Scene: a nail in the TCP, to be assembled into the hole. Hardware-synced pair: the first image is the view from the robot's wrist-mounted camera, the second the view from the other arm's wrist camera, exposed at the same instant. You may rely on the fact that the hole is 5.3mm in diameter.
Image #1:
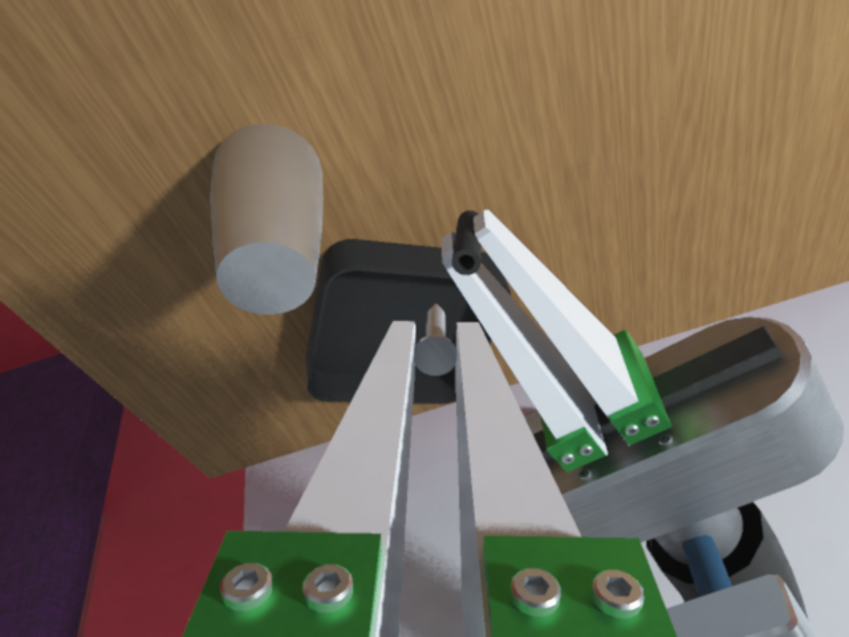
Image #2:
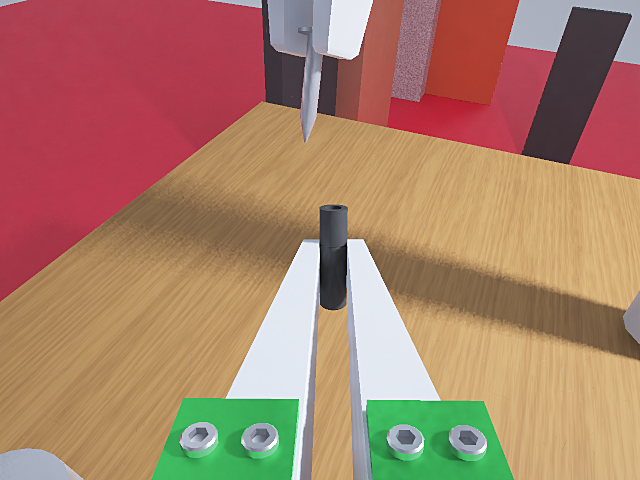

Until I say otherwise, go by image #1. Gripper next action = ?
Tilt the nail's rear end 4 deg left and 6 deg to the far side, pivoting on its tip. Shift the nail 7.1 mm right and 4.9 mm to the near side. Then push it straight in.
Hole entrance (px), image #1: [466, 262]
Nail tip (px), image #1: [436, 304]
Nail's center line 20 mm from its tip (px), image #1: [435, 336]
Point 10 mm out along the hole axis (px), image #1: [464, 277]
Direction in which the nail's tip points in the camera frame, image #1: [0.01, -0.45, 0.89]
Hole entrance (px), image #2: [333, 207]
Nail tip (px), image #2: [305, 142]
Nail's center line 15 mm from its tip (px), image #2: [310, 90]
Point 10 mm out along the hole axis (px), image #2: [333, 175]
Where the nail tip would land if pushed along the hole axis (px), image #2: [306, 206]
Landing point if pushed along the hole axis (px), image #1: [441, 273]
